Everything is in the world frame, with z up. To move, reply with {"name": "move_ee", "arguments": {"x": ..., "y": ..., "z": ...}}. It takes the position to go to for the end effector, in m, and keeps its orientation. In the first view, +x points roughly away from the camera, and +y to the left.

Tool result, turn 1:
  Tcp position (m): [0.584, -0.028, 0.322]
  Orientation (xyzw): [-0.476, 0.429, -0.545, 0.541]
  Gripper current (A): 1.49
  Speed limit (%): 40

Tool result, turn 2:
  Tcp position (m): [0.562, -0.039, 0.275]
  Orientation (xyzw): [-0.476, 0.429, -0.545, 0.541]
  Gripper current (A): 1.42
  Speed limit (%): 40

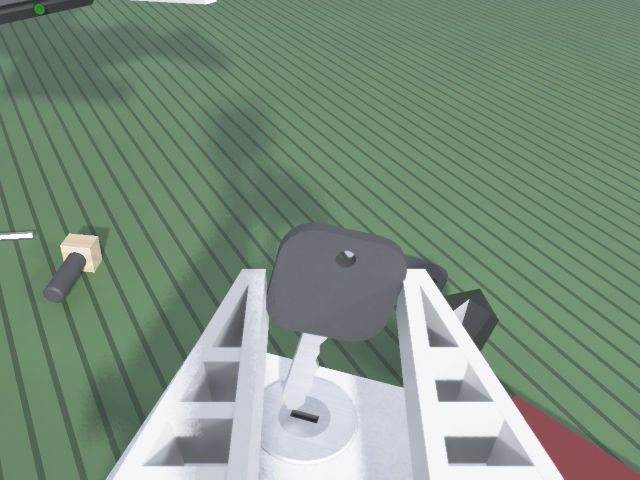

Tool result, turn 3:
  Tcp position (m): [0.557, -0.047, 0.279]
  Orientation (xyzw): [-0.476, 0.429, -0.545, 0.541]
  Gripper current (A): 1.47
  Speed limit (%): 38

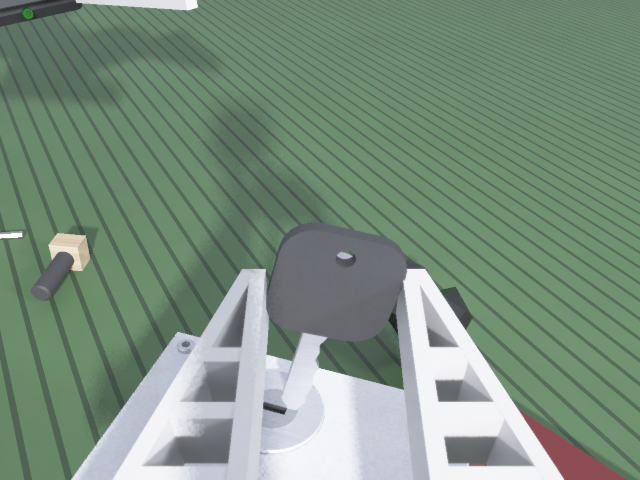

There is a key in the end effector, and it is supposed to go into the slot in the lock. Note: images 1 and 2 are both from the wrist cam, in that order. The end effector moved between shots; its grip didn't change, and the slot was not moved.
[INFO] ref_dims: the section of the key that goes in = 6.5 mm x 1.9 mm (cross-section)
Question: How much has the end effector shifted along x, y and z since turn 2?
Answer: [-0.005, -0.008, 0.004]
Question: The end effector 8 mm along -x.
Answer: {"name": "move_ee", "arguments": {"x": 0.549, "y": -0.047, "z": 0.279}}
